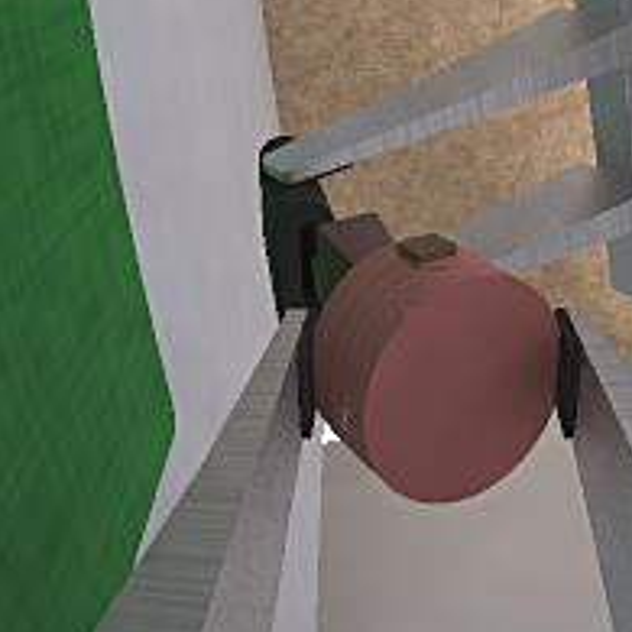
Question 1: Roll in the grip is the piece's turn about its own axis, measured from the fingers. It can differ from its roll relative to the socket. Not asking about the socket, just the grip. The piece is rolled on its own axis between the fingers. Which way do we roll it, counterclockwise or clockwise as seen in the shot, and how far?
Clockwise, 4°
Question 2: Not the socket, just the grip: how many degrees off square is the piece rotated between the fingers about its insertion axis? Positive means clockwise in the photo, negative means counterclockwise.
-4°
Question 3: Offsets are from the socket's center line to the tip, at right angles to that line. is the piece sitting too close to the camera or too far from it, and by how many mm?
too close to the camera, 4.9 mm
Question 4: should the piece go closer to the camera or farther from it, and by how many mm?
farther from the camera, 4.9 mm
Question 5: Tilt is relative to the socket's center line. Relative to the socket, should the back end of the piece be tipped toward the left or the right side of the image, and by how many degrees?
Toward the left side, 17 degrees
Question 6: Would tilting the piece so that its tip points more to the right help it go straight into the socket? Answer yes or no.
yes
